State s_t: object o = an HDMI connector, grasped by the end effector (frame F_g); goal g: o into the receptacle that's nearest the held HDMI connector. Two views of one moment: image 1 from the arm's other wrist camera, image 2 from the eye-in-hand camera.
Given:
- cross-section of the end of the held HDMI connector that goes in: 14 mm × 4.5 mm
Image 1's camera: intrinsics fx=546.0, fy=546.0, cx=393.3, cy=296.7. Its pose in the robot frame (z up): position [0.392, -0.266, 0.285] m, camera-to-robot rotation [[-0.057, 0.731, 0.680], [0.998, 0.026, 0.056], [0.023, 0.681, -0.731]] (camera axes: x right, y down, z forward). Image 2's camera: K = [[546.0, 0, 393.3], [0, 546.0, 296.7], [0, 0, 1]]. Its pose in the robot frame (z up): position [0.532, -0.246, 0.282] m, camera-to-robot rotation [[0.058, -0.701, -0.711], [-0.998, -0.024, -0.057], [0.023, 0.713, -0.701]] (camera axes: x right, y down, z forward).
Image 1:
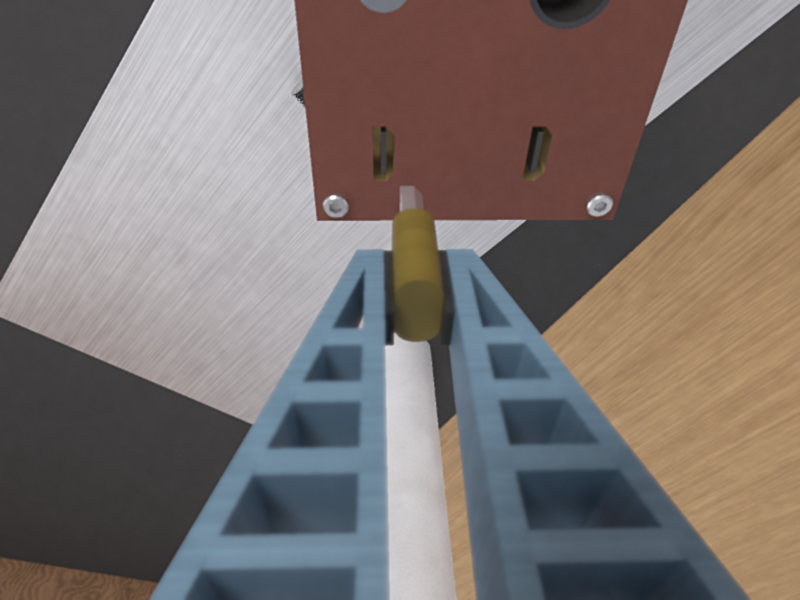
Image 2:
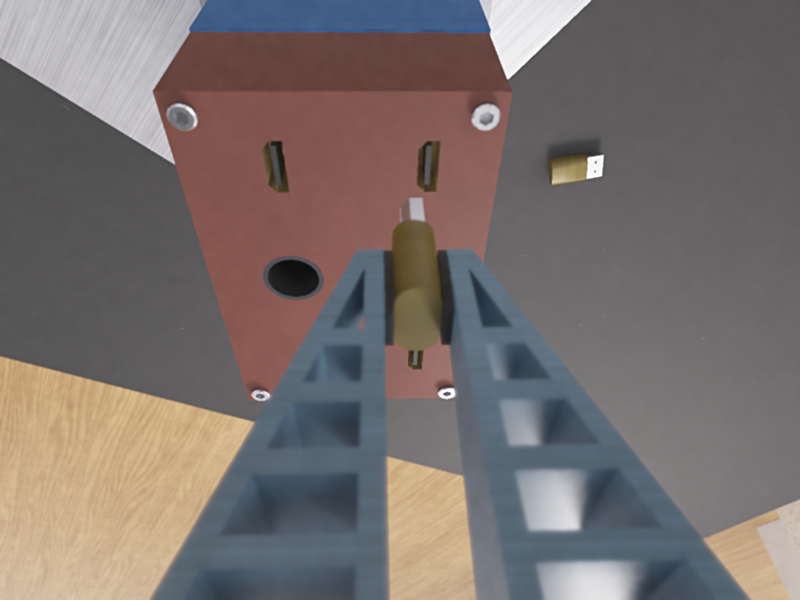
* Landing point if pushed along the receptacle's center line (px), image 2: [406, 164]
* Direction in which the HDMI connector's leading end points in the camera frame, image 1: [-0.03, -0.71, 0.70]
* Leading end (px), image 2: [410, 224]
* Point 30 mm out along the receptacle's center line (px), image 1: [384, 226]
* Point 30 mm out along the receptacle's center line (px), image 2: [437, 244]
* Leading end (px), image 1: [410, 212]
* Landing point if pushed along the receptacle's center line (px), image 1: [405, 157]
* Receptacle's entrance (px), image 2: [428, 167]
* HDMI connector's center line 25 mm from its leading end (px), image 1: [416, 294]
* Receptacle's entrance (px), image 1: [383, 154]
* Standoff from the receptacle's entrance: 24.1 mm
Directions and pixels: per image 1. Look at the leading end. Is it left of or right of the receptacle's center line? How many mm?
Right, 5.5 mm
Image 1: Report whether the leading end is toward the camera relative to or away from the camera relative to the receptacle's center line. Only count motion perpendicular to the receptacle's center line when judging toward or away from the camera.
Away
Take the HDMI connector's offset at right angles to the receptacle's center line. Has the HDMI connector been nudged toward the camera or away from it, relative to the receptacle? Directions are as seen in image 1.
Away from it
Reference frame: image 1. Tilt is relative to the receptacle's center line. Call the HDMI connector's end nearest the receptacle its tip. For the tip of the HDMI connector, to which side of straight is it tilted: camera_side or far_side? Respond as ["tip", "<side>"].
["tip", "camera_side"]
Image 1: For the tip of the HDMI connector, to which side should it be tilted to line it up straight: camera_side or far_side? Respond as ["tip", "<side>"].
["tip", "far_side"]
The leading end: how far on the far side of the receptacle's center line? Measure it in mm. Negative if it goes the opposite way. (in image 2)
-1.4
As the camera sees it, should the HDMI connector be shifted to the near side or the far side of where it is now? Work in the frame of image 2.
the far side
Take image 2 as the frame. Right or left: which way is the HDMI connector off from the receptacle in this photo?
It's off to the left.
